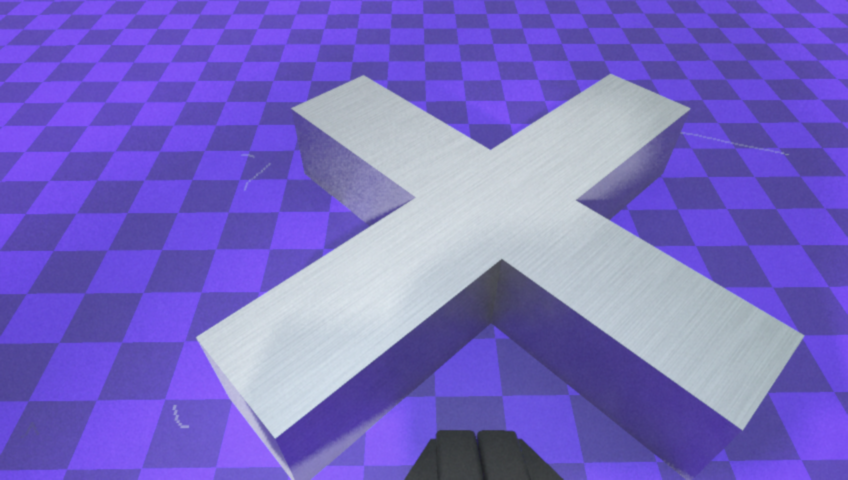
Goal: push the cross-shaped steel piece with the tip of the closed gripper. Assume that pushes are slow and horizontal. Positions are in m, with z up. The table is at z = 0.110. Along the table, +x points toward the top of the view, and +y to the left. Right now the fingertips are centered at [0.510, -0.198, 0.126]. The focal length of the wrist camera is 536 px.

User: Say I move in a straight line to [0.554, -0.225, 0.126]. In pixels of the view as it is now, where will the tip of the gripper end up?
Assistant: [573, 272]

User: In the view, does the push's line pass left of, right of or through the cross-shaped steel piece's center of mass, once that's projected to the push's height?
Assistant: Right of it

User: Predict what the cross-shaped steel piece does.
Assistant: It slides, and turns counterclockwise by about 15° (seen from above).

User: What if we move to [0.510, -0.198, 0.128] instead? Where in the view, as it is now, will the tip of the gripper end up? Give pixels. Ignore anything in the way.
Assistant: [476, 448]

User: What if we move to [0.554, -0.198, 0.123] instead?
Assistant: [462, 276]
